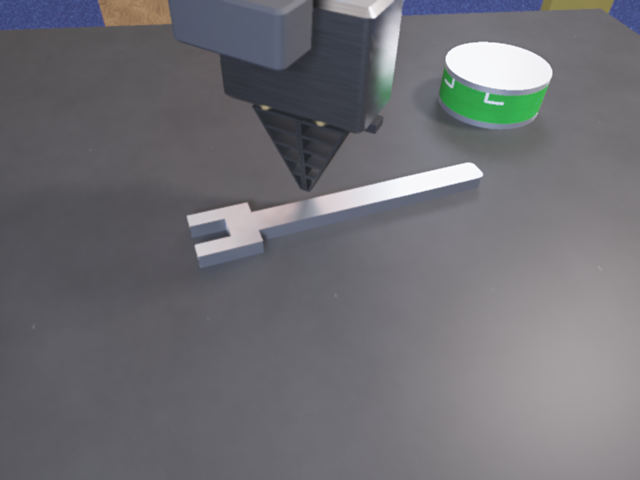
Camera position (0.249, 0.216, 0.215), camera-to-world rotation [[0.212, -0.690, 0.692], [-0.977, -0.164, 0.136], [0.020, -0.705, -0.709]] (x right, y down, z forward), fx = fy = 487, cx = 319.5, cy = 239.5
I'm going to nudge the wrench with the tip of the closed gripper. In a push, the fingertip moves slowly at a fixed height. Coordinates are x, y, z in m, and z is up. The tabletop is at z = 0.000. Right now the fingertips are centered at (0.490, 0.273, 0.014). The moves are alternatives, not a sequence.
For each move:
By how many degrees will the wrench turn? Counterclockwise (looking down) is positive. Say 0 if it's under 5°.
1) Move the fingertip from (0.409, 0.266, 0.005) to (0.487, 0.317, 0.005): -29
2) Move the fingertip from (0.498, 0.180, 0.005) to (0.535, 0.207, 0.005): 15
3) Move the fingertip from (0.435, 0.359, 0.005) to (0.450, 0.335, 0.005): 0
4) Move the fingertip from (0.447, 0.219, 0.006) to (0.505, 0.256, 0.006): 19
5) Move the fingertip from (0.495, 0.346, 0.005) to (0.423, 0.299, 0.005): 24
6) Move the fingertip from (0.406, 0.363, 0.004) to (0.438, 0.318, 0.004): 0
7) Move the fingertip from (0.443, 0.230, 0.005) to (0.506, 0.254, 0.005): 16
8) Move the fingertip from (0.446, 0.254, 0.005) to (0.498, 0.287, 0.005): -23
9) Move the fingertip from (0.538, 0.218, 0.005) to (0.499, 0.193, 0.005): -17
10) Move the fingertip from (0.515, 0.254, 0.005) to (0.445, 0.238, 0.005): -33
